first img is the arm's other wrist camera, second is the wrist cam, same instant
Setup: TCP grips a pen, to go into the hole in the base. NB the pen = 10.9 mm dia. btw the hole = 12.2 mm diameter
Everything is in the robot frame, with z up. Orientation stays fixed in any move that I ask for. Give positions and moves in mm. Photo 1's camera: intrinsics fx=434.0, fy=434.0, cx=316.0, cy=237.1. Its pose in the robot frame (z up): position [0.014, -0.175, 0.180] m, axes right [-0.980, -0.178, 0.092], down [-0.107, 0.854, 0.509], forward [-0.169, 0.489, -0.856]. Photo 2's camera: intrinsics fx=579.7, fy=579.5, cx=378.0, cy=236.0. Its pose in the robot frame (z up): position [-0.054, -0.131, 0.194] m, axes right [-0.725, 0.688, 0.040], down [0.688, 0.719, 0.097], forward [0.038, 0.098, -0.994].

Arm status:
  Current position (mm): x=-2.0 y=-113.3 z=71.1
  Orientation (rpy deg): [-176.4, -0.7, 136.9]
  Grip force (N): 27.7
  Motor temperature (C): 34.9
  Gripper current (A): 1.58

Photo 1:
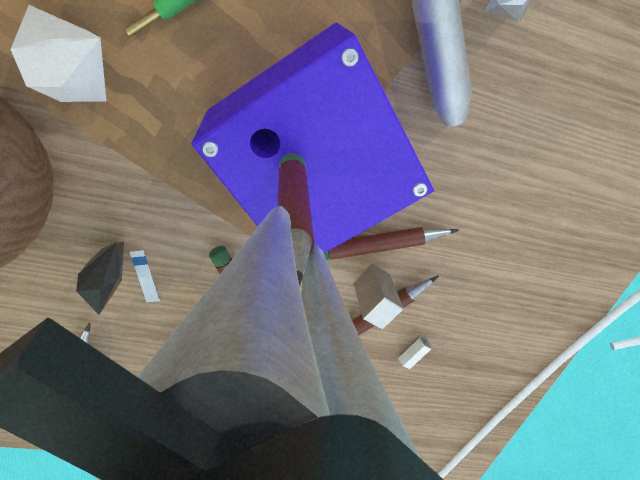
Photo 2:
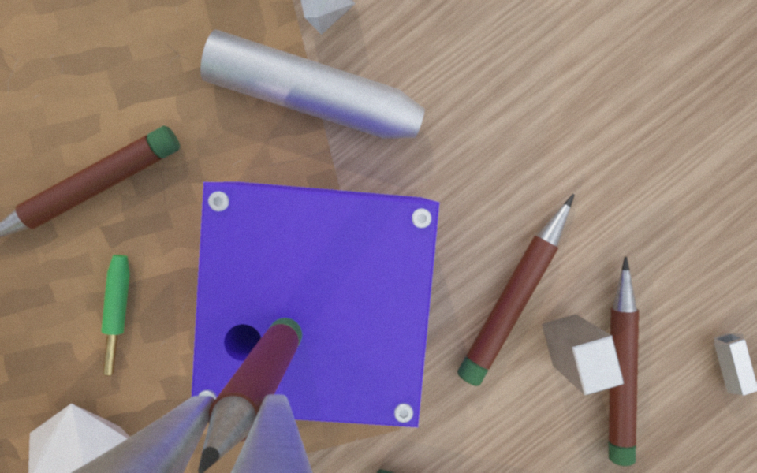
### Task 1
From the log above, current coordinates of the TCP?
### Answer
x=-2.0 y=-113.3 z=71.1
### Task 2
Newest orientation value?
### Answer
[-176.4, -0.7, 136.9]
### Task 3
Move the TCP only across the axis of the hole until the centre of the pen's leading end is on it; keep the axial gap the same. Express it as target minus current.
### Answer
x=12.0 y=-7.3 z=0.0
